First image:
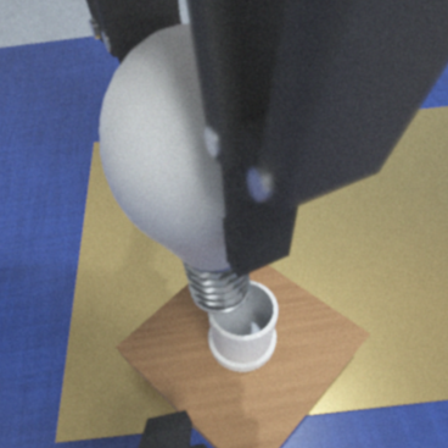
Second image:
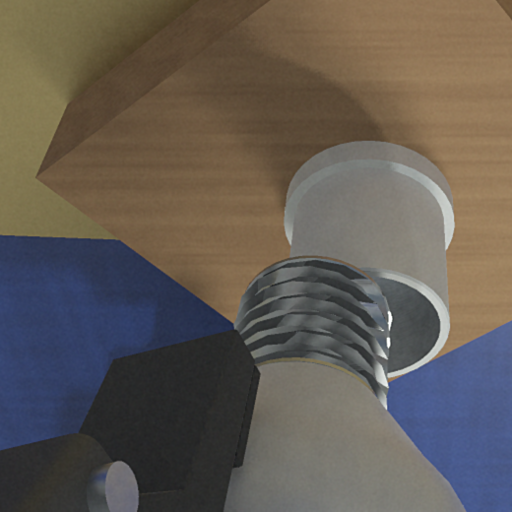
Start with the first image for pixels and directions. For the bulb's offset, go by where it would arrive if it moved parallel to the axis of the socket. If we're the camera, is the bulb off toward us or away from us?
away from us
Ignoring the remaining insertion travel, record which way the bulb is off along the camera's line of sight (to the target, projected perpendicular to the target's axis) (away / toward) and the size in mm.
Away, 6.7 mm
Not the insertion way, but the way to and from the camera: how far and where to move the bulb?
6.7 mm closer to the camera
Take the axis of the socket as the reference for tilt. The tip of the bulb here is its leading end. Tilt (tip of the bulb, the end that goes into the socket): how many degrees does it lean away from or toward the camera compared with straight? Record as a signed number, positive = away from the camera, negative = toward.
-7°
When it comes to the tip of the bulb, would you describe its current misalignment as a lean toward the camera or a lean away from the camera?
Toward
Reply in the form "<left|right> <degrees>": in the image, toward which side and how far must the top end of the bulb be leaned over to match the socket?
right 2
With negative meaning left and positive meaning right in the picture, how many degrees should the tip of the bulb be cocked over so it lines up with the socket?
-2°
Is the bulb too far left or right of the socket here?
left
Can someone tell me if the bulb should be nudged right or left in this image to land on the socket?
It should be nudged right.
